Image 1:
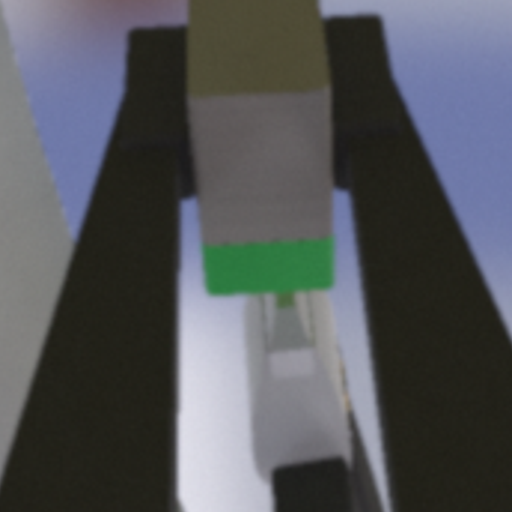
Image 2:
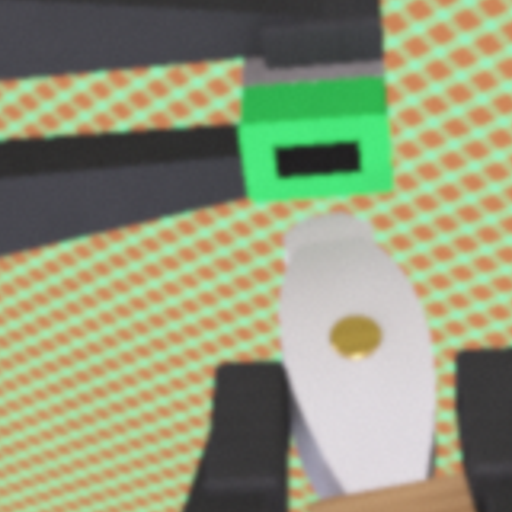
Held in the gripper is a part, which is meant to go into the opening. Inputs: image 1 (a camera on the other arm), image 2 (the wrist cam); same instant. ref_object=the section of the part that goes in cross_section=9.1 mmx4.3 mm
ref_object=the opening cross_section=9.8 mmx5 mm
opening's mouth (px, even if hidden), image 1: (266, 214)
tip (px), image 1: (283, 286)
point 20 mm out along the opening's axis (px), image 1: (274, 352)
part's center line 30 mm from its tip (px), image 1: (300, 431)
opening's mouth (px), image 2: (317, 159)
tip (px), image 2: (322, 221)
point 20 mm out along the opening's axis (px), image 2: (320, 298)
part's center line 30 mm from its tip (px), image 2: (377, 461)
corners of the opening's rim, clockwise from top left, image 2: (272, 146), (359, 139), (362, 172), (276, 179)
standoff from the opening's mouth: 10.9 mm
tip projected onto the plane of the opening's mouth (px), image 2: (321, 150)
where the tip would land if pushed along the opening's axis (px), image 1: (279, 209)
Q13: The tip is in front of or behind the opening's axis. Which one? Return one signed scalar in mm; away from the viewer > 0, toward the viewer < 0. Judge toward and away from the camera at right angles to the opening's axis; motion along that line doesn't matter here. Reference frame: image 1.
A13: 0.5
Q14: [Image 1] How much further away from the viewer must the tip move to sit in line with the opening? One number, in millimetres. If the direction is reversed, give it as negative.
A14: -0.5
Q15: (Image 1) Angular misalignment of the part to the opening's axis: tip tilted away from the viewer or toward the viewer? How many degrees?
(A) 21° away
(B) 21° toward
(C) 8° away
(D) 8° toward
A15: D
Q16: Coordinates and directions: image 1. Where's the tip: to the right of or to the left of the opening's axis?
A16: right
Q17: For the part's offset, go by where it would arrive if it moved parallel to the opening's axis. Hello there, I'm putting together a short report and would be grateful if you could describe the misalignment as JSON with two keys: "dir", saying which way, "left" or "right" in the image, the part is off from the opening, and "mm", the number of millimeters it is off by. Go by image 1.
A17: {"dir": "right", "mm": 1.4}
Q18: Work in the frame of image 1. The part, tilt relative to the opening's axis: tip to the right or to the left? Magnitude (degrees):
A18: left, 2°
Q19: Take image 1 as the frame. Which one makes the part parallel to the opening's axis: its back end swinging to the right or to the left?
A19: left
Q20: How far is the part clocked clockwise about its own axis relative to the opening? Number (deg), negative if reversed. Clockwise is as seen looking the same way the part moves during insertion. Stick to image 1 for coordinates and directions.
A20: 2
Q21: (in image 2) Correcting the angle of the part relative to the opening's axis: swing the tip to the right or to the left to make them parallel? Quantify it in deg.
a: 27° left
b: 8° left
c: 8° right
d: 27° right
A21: c
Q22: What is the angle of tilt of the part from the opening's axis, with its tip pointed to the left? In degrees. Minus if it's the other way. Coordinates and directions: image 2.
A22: 8
